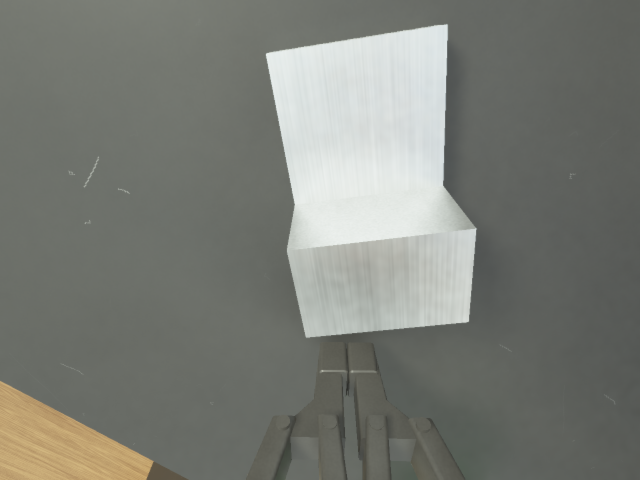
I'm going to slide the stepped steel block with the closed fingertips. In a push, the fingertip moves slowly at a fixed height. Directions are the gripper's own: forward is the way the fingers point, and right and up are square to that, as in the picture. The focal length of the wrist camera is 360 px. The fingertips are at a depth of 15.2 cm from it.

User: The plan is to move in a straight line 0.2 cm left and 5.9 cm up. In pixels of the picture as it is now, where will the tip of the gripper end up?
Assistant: (347, 231)

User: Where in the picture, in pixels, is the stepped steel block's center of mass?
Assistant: (370, 216)

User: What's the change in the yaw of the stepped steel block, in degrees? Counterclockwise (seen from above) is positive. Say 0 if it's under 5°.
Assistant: -9

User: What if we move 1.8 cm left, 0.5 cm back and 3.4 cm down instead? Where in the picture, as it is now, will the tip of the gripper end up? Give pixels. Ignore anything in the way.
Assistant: (303, 414)
